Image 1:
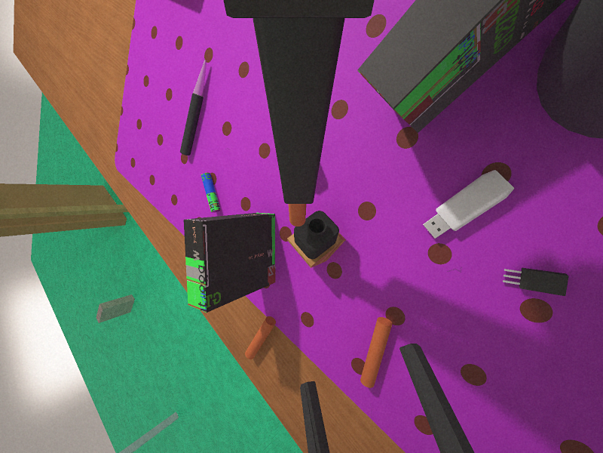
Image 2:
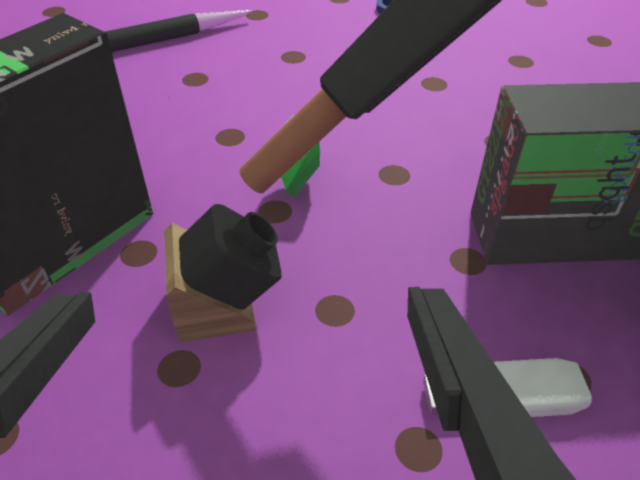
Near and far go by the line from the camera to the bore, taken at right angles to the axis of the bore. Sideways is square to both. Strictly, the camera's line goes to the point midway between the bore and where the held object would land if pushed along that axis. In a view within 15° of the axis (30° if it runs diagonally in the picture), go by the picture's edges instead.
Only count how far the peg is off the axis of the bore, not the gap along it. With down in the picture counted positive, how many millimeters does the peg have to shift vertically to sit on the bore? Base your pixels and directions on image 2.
14 mm

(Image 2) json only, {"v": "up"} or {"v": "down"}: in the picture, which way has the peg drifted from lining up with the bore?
{"v": "up"}
